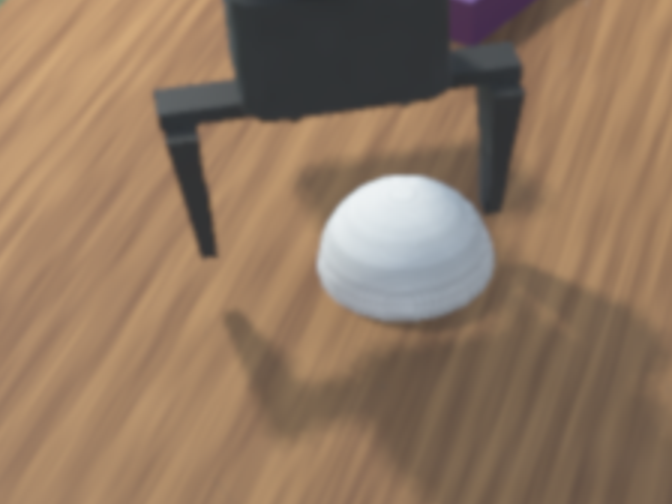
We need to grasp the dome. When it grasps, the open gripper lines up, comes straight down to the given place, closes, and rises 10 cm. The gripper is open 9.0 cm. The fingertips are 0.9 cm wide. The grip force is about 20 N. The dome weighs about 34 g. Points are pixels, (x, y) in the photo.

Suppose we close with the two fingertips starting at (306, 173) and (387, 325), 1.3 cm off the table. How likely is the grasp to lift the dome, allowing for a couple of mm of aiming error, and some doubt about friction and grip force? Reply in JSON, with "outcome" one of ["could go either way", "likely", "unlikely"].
{"outcome": "unlikely"}
